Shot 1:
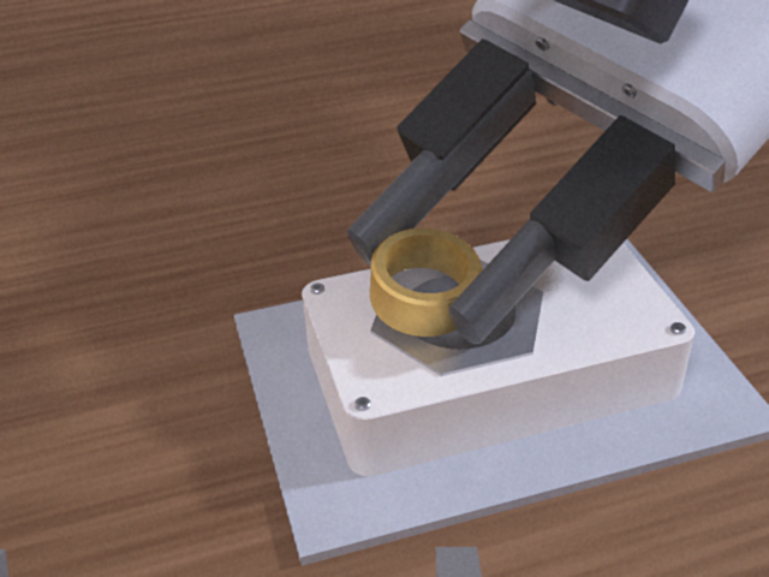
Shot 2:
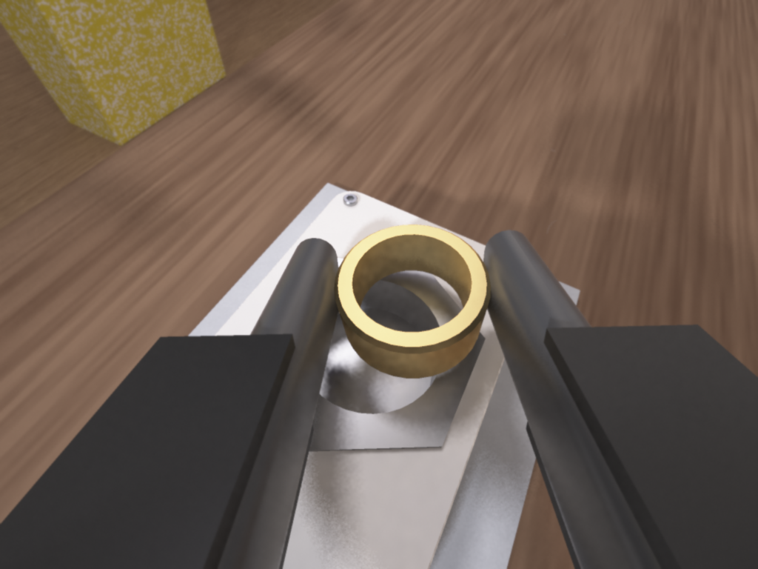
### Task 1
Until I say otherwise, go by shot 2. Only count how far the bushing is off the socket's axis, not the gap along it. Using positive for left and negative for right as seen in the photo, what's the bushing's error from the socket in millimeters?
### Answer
-8.5 mm
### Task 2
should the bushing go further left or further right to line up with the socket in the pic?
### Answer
further left
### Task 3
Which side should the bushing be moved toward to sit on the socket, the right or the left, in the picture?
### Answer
left
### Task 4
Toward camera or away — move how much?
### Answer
7.6 mm toward the camera.
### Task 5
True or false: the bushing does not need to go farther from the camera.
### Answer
True
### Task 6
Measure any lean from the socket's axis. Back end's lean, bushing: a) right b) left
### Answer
b
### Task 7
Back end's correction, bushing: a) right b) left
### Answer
a
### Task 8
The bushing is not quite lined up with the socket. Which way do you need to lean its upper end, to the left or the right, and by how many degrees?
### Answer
To the right, 7.7°
